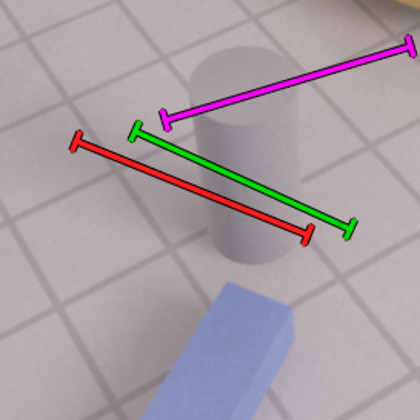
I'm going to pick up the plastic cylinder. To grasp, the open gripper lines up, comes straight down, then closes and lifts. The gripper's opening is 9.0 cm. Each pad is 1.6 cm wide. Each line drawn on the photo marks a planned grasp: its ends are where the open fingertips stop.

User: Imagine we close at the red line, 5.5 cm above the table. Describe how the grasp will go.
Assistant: The fingers miss it, and close on air.
